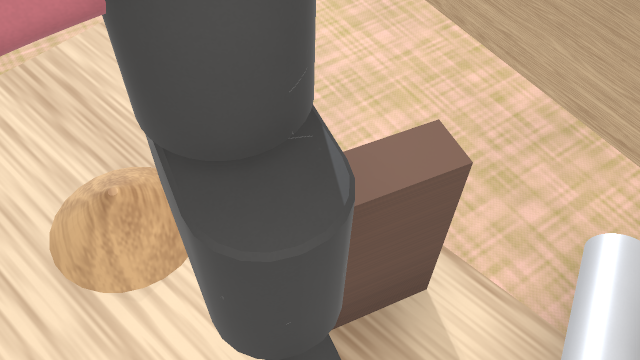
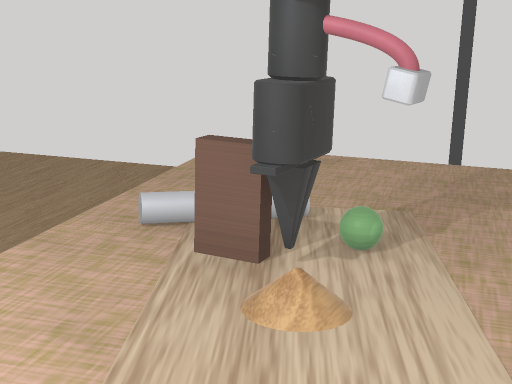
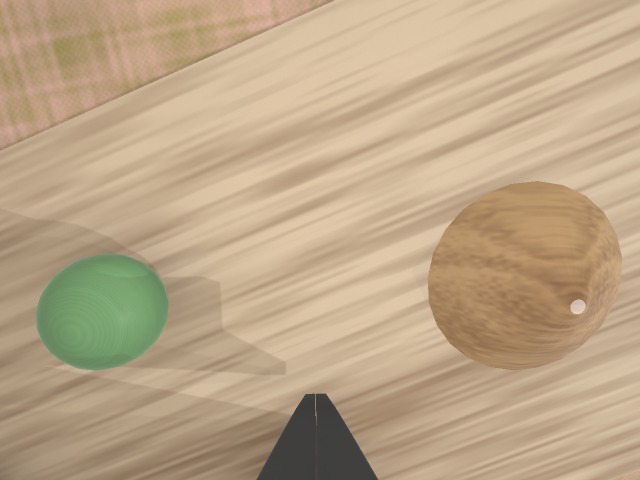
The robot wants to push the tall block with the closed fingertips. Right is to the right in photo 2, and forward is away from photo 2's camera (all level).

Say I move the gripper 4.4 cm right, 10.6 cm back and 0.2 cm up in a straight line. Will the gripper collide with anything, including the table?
No
